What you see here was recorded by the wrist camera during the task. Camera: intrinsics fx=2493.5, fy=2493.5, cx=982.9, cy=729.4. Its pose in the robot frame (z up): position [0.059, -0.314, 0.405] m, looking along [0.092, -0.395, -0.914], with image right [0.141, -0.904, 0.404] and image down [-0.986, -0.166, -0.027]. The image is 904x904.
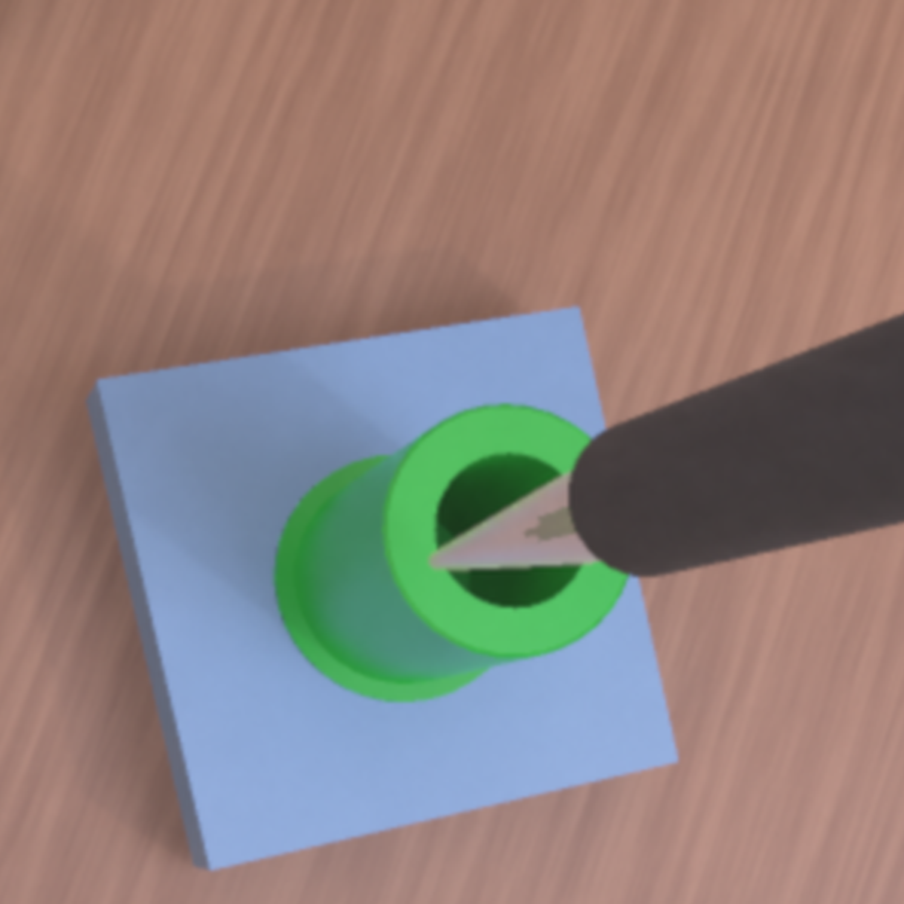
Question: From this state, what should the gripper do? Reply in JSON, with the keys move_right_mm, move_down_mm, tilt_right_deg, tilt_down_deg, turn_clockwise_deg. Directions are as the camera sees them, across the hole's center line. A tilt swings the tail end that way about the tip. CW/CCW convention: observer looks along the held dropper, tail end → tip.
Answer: {"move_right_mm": 8.1, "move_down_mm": -3.7, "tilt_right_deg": -4, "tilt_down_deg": 0, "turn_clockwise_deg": 0}
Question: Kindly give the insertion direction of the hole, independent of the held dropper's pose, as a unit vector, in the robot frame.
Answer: [0.00, 0.00, -1.00]
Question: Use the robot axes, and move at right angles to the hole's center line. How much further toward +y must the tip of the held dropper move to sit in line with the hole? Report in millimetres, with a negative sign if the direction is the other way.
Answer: -7.4
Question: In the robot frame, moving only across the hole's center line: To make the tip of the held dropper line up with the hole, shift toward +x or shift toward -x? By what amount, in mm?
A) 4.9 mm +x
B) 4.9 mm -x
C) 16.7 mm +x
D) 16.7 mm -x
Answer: A
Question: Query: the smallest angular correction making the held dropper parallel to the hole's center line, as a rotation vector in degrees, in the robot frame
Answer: [-4, 0, 0]
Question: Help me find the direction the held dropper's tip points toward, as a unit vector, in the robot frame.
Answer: [-0.01, 0.07, -1.00]
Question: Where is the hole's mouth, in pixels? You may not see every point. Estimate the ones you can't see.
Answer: (512, 530)
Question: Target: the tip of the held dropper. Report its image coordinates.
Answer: (438, 560)
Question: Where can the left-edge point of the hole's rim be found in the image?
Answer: (434, 527)
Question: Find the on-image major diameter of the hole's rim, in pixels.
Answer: 158
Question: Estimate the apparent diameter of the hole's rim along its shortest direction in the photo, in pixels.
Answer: 151
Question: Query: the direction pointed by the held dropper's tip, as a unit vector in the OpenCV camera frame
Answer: [-0.46, 0.02, 0.89]
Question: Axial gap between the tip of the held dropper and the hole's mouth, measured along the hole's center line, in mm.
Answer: Can't tell exactly from nearly end-on: probably 0 to 24 mm. A look from the side would settle it.
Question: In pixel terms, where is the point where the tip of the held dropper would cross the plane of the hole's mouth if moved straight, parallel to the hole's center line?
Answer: (423, 567)
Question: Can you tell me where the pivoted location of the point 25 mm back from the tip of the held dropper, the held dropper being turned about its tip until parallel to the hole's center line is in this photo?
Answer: (504, 532)
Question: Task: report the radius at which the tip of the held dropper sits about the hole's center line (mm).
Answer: 8.9
